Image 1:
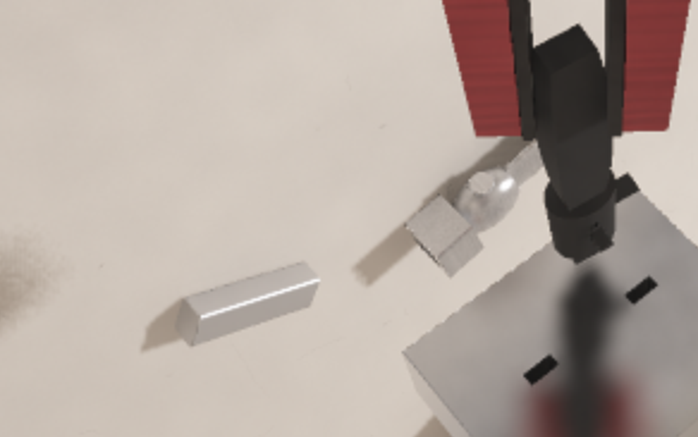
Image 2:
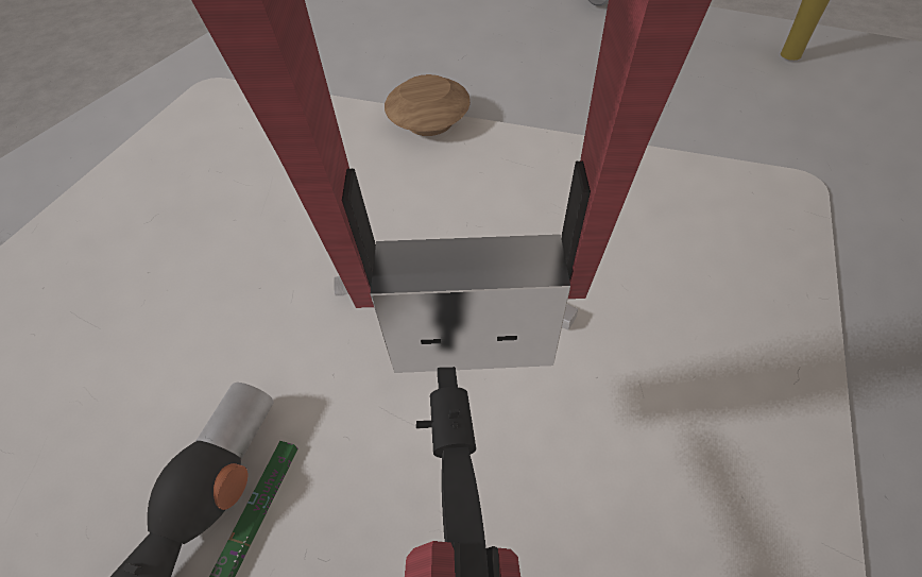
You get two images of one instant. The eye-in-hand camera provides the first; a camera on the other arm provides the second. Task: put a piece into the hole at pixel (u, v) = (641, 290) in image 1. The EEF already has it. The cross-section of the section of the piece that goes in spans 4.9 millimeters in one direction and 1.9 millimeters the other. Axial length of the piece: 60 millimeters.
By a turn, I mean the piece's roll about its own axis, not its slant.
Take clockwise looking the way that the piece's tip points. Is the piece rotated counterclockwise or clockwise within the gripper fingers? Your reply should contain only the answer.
Counterclockwise
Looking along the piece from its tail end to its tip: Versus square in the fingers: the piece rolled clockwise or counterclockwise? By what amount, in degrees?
Counterclockwise, 29°
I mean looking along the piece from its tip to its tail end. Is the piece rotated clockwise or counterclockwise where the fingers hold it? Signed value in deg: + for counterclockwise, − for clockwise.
-29
